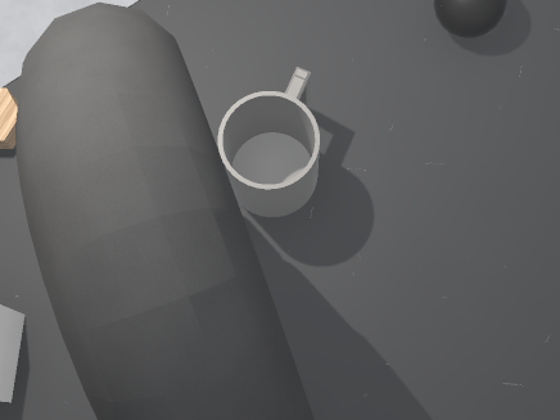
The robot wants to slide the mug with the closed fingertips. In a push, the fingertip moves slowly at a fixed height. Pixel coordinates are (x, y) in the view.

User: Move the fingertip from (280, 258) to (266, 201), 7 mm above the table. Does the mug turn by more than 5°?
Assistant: Yes.
